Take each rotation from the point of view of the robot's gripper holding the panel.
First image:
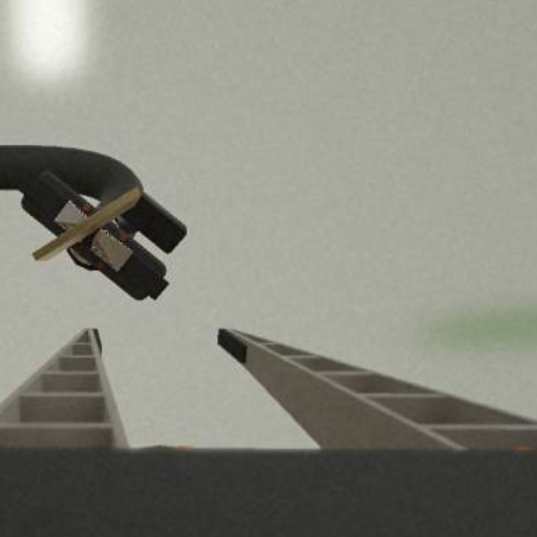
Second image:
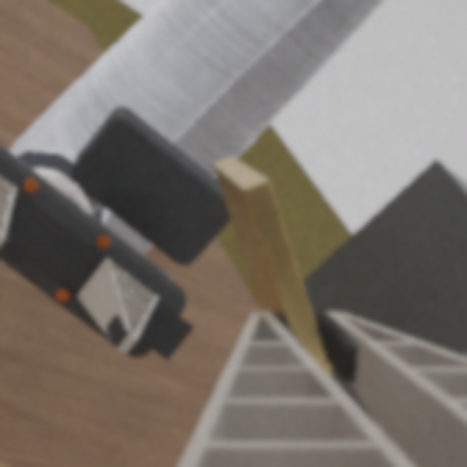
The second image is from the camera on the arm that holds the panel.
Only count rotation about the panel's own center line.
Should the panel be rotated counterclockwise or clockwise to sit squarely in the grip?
clockwise
